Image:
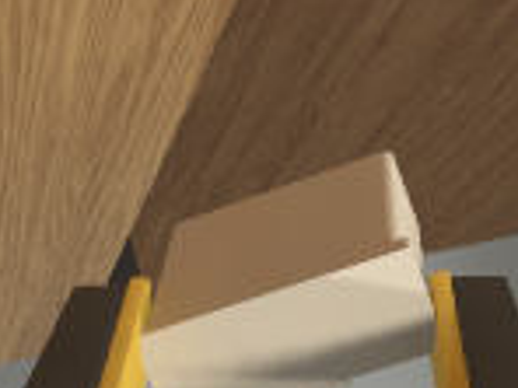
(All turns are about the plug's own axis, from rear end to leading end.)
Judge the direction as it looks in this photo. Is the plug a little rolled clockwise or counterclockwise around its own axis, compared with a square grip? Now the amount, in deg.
counterclockwise, 19°
